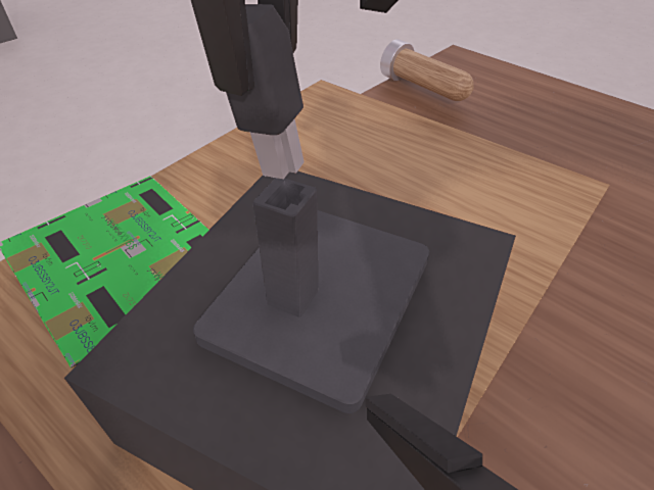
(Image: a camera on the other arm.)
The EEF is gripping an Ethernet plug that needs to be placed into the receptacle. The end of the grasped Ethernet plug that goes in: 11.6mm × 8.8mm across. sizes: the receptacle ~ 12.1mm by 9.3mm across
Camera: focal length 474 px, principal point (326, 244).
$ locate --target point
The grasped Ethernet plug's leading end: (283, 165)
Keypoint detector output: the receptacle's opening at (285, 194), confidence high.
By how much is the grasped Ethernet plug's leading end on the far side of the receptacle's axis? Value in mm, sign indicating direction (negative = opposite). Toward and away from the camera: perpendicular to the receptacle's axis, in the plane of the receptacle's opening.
-0.7

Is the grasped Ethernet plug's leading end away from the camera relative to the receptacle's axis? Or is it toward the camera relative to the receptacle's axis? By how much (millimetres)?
toward, 0.7 mm

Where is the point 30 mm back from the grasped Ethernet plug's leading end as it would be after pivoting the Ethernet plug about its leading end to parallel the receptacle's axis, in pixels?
(275, 60)

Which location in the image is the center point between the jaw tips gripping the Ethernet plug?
(258, 71)

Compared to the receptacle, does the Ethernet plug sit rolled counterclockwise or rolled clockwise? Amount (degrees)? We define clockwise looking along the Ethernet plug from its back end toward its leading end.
counterclockwise, 1.3°

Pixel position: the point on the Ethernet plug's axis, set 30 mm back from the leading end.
(256, 62)

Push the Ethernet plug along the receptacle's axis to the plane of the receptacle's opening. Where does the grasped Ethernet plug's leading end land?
(285, 196)

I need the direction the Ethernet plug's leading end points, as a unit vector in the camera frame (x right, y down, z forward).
[0.14, 0.69, 0.71]
